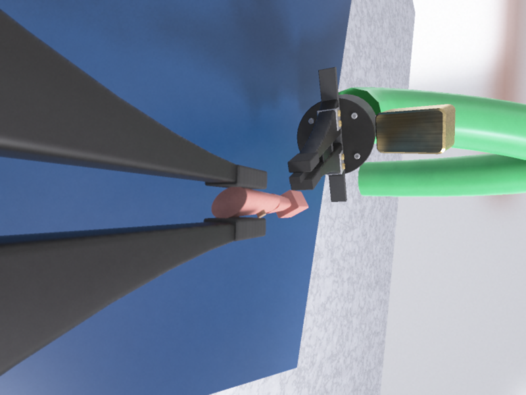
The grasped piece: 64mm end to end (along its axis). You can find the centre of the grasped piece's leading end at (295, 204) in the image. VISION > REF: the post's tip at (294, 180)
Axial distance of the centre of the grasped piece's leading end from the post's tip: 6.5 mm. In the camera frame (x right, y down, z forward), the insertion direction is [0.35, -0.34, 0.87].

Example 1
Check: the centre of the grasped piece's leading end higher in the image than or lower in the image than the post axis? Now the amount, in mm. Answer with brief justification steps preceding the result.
Leading end at (295, 204), post at (294, 180)
Gap along the axis ≈ 6.5 mm
Pushed straight on, it lands at (298, 200)
Its miss has a component of 18.9 px down in the image
Scale that way ≈ 1.77 px/mm
Offset = 18.9 / 1.77 = 10.7 mm
Answer: lower, 10.7 mm

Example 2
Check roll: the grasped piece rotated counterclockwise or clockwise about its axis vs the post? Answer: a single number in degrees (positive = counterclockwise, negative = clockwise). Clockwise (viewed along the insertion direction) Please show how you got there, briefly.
Across its leading end, its midline runs from (291, 196) to (299, 212)
Matched to the post, that would run from (295, 195) to (295, 213)
So it's rolled about 27° counterclockwise
Answer: 27

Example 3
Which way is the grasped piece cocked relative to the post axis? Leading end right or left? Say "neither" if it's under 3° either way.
right

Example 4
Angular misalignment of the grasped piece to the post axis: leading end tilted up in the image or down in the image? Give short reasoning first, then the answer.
Leading end at (295, 204)
50 mm back along its center line: (248, 203)
If it were straight, that would be at (260, 251)
The difference has a component of 42.0 px up in the image
At about 2.38 px/mm, that's 42.0 / 2.38 = 17.6 mm
Its rear end leans asin(17.6 / 50) = 21° that way, so its leading end points down in the image
Answer: down

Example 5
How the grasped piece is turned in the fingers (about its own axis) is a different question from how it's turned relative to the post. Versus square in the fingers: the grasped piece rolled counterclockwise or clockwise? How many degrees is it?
counterclockwise, 29°
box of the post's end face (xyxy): [288, 176, 300, 184]
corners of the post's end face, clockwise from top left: (288, 177), (299, 176), (300, 183), (289, 184)
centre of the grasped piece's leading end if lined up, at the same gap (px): (291, 184)
